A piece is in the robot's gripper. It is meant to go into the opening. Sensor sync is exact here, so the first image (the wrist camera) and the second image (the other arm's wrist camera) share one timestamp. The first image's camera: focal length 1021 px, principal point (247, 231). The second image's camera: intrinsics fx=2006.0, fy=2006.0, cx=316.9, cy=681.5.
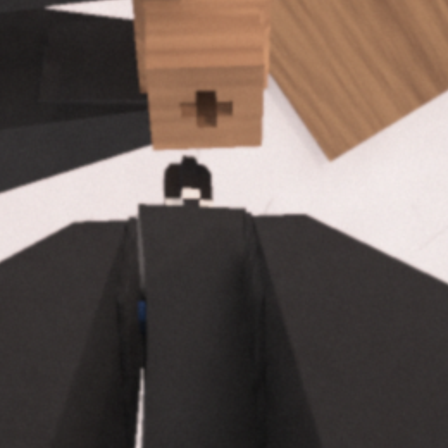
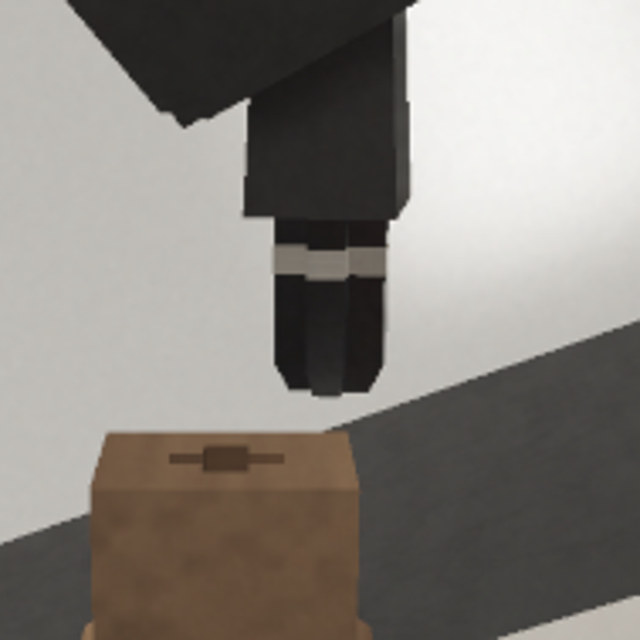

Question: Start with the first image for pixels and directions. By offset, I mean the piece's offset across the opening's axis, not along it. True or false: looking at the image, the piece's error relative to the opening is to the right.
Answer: False

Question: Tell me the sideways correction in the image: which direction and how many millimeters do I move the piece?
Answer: Right, 2.4 mm

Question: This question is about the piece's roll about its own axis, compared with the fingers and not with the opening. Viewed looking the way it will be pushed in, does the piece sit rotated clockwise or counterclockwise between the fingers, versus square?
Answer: clockwise

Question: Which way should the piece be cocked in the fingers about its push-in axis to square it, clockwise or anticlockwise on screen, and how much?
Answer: anticlockwise, 8°

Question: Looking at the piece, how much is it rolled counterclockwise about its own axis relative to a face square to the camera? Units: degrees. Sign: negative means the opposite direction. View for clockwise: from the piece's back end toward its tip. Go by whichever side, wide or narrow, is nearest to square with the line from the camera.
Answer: -7

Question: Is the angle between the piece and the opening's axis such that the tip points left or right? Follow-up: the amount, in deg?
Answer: 0°

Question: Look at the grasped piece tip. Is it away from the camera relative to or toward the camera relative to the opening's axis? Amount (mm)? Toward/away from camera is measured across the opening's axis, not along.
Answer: 4.8 mm away

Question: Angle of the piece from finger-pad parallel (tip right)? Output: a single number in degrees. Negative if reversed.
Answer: -1

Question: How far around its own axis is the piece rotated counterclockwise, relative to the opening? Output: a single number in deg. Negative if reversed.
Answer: -8
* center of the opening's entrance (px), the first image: (206, 109)
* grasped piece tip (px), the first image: (186, 167)
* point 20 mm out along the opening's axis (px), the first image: (214, 258)
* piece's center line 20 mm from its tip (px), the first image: (193, 320)
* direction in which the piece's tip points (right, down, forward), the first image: [-0.07, -0.78, 0.63]
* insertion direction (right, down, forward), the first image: [-0.06, -0.78, 0.62]
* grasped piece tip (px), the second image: (330, 389)
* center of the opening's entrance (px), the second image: (226, 458)
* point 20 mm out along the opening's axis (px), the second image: (225, 19)
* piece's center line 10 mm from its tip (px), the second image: (331, 167)
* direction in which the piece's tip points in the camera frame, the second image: [-0.01, 0.95, 0.32]
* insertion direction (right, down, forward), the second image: [-0.01, 0.94, 0.33]
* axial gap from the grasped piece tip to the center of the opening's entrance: 3.8 mm
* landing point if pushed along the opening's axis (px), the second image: (328, 470)
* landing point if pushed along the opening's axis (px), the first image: (185, 141)
